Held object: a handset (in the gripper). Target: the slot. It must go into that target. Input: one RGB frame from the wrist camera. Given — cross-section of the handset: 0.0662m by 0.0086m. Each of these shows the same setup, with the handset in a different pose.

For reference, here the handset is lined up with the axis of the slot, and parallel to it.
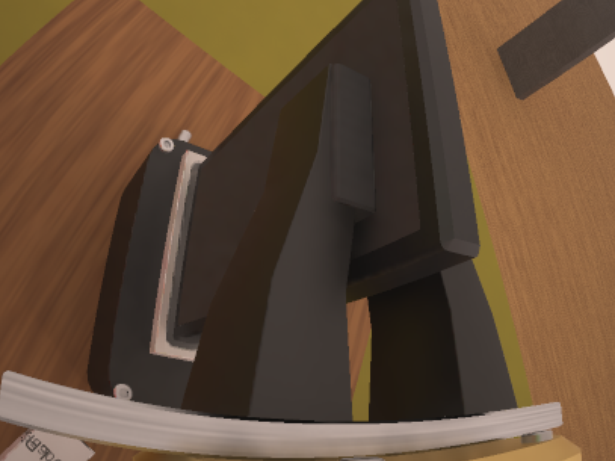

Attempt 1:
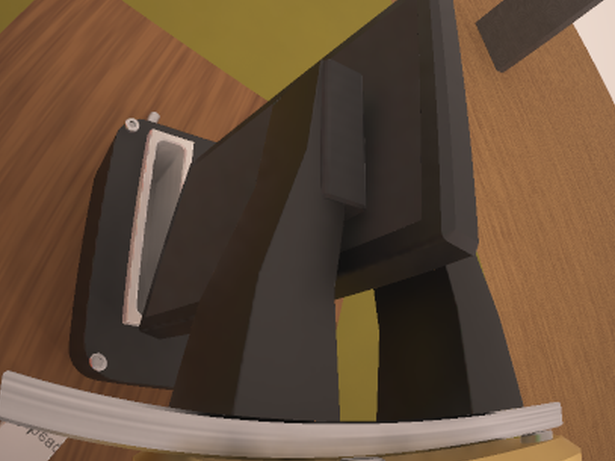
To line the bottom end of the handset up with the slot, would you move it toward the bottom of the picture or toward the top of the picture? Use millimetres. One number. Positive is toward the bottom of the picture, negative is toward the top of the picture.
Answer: -10.7
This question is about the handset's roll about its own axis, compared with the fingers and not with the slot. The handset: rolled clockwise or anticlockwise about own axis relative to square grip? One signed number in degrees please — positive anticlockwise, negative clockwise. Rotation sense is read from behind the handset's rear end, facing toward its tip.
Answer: -8
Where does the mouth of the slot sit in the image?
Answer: (161, 223)

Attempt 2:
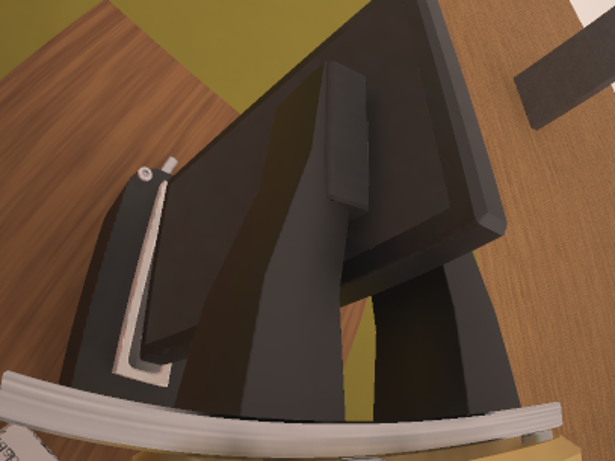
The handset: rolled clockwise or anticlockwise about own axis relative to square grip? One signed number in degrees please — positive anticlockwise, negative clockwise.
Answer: -1
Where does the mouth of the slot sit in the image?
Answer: (163, 278)

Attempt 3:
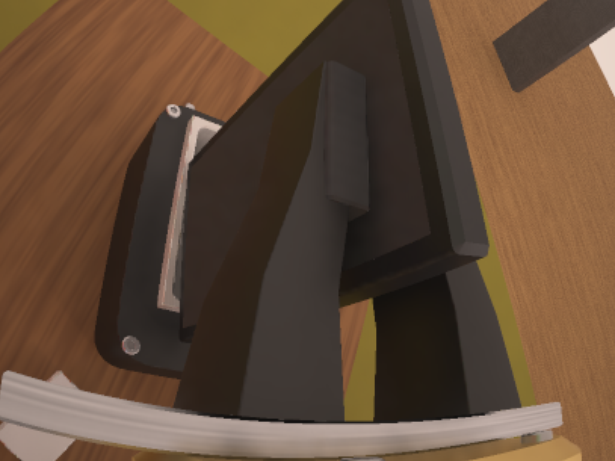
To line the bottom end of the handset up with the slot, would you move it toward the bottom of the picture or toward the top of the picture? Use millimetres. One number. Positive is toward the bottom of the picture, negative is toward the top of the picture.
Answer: -16.4
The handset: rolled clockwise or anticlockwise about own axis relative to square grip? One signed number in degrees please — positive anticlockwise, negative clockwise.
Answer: 6
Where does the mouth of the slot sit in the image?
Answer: (201, 208)

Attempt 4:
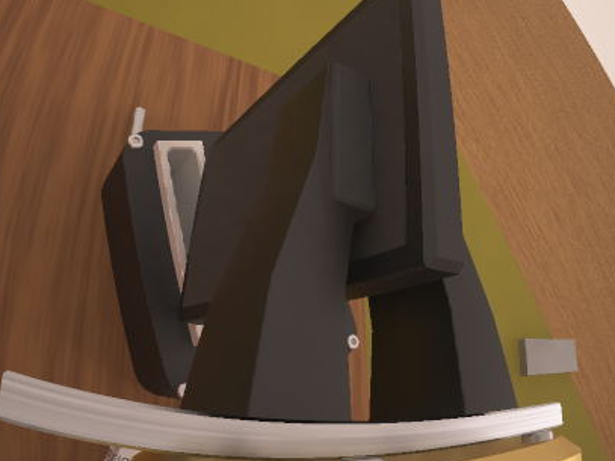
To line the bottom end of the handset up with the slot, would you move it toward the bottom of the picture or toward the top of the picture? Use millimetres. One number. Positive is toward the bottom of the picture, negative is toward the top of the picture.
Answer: 0.7
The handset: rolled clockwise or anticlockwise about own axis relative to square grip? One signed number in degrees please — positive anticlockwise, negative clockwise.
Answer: 0
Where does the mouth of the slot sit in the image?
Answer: (198, 236)

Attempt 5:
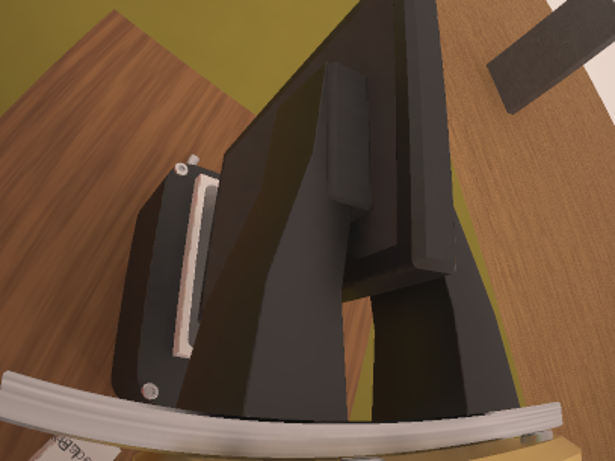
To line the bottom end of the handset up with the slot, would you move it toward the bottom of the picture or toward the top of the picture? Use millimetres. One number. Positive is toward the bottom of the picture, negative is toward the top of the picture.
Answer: 4.0
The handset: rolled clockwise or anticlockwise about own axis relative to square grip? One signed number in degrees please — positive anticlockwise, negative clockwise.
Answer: 0
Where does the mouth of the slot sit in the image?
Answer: (210, 263)

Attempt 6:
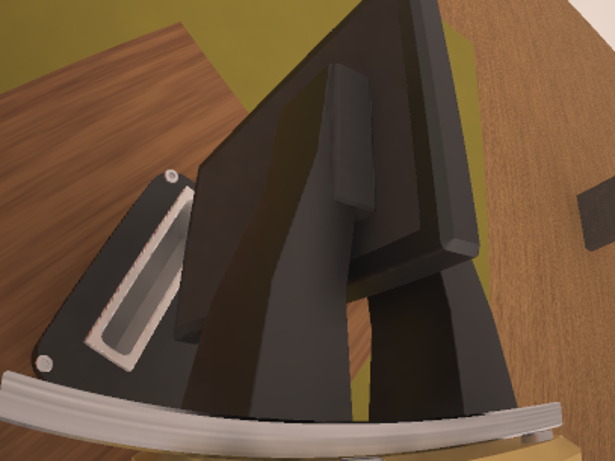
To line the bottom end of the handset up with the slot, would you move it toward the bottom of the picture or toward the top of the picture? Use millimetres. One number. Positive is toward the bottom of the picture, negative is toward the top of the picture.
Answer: 5.7
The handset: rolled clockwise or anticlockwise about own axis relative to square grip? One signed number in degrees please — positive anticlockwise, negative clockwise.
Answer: 0
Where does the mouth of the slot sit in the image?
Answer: (159, 272)

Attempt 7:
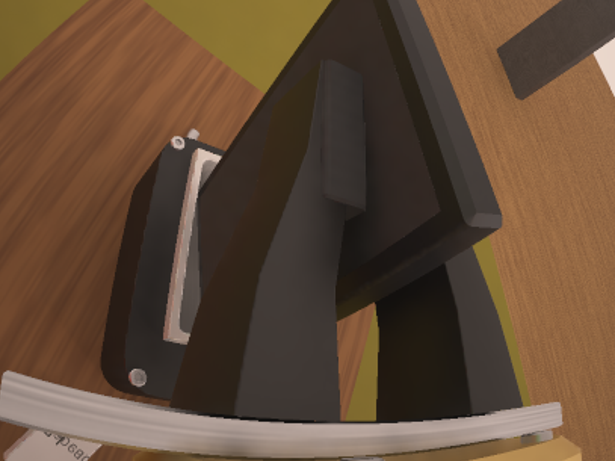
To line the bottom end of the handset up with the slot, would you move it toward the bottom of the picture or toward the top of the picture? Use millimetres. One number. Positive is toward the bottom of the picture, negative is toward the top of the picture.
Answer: -15.7
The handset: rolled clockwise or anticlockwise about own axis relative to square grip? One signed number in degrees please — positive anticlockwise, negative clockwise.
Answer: 7
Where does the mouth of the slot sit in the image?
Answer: (205, 242)
